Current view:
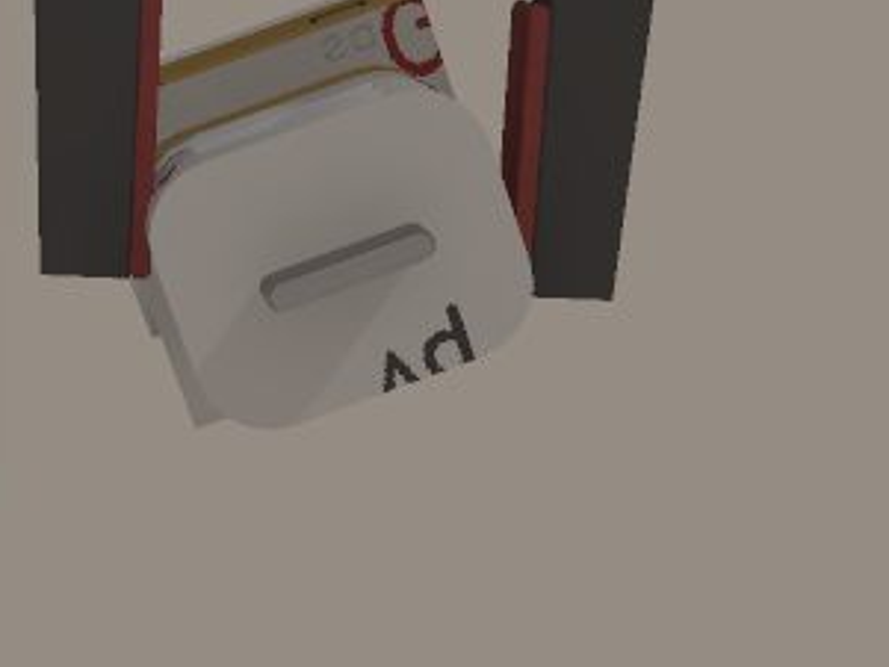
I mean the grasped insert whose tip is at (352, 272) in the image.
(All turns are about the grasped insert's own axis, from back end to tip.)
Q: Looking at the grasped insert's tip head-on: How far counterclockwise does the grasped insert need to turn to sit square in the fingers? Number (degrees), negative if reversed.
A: -23
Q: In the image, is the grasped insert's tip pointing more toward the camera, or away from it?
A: Toward
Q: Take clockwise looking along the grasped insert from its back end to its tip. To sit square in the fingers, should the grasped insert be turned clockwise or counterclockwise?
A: Counterclockwise
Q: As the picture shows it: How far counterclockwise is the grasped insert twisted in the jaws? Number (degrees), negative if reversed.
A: 23
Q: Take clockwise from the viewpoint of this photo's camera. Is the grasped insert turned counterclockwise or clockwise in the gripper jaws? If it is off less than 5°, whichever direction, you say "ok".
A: Counterclockwise
